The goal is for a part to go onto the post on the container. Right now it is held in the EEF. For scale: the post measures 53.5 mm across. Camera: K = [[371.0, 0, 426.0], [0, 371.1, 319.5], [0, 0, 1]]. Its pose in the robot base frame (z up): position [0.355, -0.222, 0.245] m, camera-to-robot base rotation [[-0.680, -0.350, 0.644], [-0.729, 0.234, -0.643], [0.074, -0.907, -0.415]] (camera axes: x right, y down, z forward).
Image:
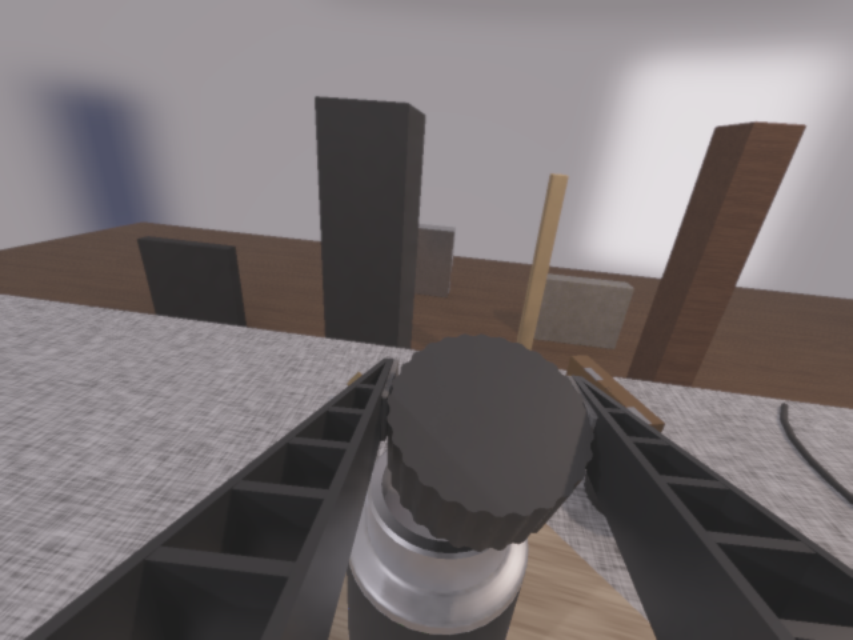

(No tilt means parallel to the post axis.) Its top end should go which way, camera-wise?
Away from the camera.
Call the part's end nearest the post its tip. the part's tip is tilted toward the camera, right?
no
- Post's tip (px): [442, 482]
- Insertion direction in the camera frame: [-0.07, 0.91, 0.41]
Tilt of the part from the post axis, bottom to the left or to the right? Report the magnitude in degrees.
Left, 4 deg
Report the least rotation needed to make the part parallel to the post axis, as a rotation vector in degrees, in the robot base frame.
[13, 14, 0]
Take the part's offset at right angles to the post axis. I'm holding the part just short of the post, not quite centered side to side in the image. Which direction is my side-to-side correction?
Leftward.
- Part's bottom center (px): [473, 453]
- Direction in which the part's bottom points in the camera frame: [-0.07, 0.72, 0.69]
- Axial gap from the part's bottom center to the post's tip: 16.2 mm
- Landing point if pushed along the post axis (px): [467, 487]
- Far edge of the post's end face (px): [451, 434]
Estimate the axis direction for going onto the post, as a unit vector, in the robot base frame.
[0.00, 0.00, -1.00]
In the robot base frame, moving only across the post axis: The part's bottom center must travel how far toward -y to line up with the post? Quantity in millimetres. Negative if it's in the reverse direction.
-5.4
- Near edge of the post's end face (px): [430, 550]
